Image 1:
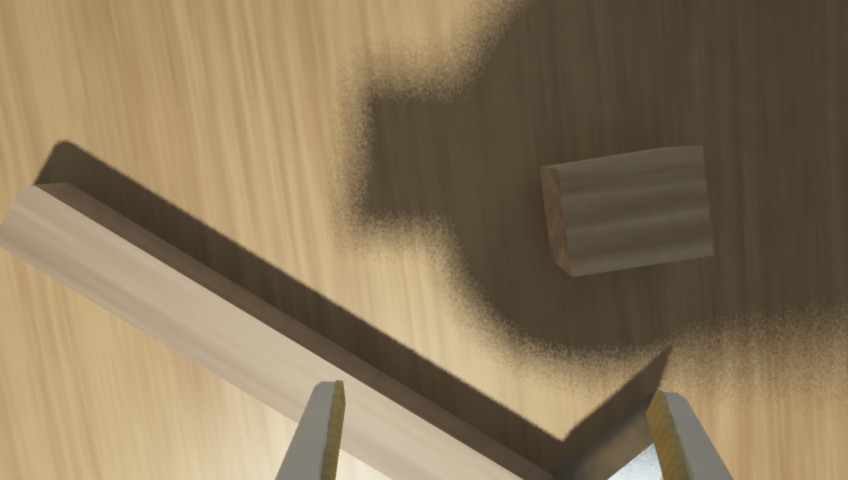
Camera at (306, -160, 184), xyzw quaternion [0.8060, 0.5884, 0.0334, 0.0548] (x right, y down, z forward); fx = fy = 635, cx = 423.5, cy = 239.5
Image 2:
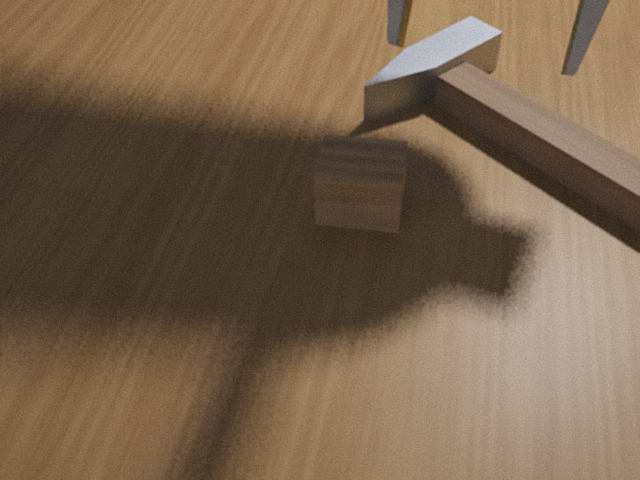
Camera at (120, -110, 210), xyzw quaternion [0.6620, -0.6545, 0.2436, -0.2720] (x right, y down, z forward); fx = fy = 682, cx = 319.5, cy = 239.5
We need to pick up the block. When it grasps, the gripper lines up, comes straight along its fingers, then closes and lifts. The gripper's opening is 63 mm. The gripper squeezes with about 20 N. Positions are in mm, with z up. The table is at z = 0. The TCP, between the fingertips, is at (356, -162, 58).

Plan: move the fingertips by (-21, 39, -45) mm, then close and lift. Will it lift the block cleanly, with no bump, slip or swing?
Yes.

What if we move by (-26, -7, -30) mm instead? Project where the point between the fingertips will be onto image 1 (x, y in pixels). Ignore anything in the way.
(426, 264)

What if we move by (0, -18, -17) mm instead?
(416, 391)

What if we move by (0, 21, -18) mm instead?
(576, 340)
